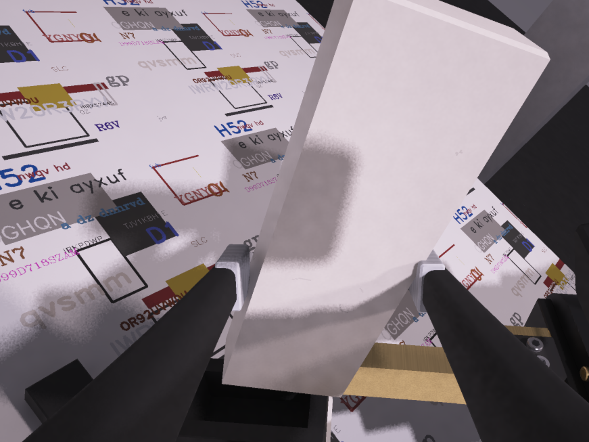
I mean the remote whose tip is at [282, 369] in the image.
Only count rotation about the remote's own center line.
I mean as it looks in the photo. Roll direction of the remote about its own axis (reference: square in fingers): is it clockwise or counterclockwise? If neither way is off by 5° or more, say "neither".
Counterclockwise
